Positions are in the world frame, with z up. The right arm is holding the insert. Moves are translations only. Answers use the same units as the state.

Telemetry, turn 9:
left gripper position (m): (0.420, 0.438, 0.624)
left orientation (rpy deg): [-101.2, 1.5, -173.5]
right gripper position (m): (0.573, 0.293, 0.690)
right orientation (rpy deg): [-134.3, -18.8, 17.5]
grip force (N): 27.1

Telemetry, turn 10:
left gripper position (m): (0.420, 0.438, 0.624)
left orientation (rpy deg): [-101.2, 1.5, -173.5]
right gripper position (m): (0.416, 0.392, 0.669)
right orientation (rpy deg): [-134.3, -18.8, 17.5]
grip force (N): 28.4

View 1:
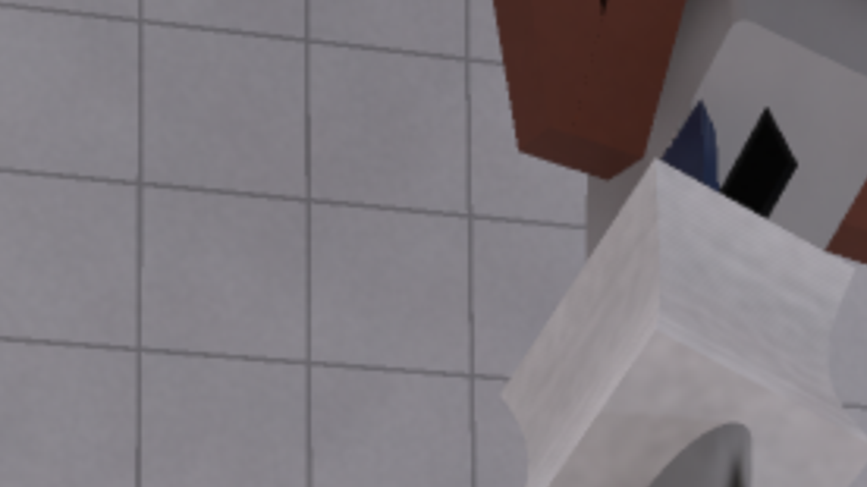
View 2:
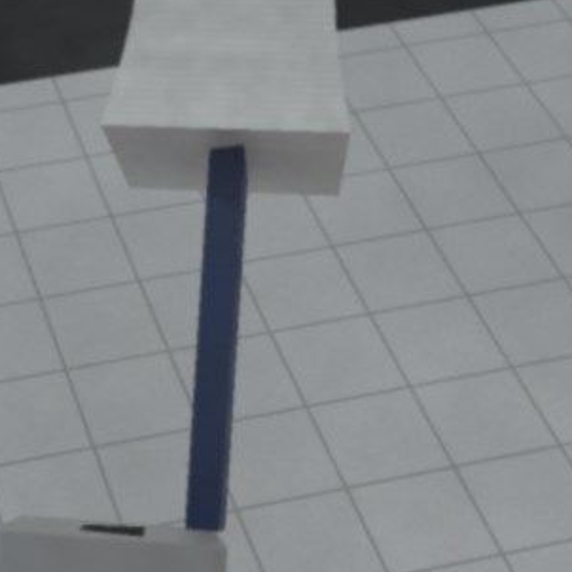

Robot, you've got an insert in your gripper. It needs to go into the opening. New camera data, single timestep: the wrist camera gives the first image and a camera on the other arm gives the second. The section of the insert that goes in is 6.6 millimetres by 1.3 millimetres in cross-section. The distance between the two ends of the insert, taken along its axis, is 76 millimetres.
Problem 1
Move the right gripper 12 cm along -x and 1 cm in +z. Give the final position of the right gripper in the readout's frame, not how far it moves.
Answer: (0.296, 0.392, 0.679)
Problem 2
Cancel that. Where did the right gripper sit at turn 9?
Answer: (0.573, 0.293, 0.690)
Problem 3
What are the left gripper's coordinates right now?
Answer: (0.420, 0.438, 0.624)
